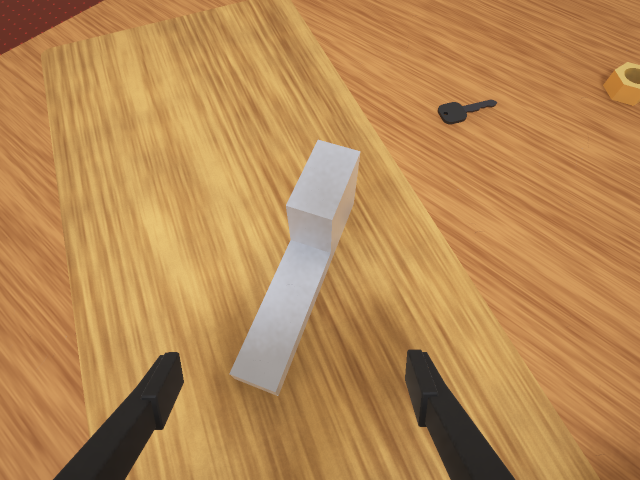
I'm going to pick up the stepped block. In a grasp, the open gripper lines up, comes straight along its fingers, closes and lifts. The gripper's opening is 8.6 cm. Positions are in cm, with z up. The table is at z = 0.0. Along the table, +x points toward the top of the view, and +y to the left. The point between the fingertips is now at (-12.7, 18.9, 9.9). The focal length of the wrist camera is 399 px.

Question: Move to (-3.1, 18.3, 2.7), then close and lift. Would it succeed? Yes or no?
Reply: Yes
